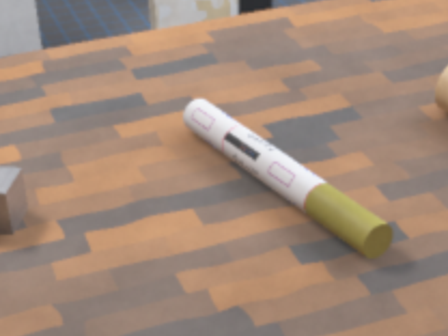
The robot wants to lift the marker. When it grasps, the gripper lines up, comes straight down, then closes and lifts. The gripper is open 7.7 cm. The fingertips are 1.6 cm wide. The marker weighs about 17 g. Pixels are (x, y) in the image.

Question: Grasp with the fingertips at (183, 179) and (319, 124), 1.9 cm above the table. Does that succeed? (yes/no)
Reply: no
